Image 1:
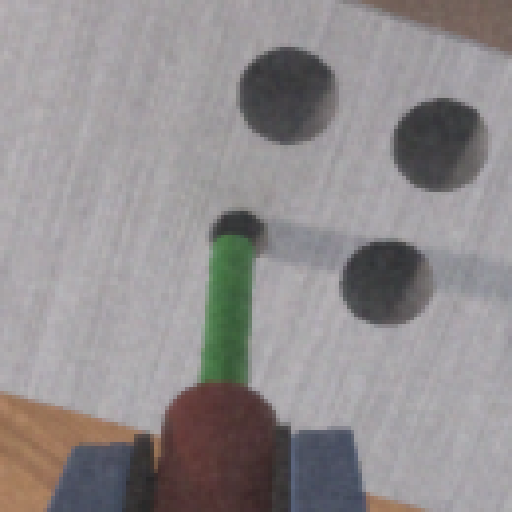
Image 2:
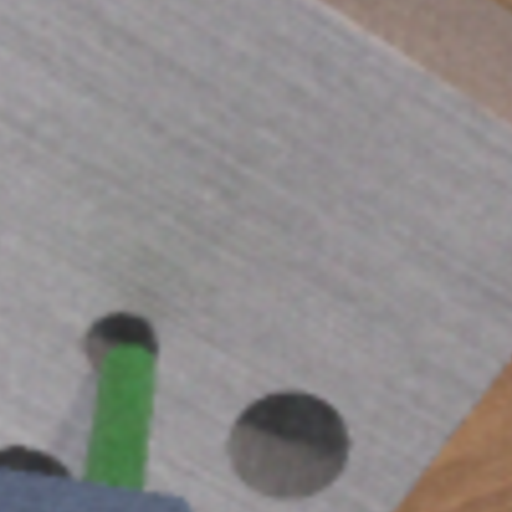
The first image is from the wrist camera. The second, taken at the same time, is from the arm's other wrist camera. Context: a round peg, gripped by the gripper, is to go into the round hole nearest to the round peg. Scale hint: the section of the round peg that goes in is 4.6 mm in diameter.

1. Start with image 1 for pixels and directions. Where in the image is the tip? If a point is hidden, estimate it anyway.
(232, 253)
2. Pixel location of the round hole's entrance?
(239, 238)
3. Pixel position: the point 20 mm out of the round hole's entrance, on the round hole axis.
(234, 320)
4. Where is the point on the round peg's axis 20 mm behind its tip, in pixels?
(226, 347)
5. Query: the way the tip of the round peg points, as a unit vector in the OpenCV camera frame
[-0.04, -0.55, 0.83]
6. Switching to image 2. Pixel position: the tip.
(128, 370)
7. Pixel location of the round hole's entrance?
(121, 349)
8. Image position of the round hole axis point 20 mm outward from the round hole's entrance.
(117, 460)
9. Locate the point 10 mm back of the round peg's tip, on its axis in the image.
(121, 424)
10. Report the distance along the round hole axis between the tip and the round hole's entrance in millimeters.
5.1 mm
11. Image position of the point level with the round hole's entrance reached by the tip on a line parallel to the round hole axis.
(129, 344)
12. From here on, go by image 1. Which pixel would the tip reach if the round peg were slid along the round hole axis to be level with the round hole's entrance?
(233, 234)
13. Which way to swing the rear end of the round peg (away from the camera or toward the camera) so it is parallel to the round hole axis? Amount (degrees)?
3 deg toward
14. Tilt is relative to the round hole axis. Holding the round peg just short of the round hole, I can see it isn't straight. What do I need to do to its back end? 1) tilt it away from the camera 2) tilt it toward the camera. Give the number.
2
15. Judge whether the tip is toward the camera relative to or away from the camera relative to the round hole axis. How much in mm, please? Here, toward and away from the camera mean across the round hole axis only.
0.5 mm toward
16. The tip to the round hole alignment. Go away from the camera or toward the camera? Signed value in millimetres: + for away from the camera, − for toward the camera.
+0.5
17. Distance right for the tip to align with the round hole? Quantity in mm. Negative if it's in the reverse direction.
+0.7
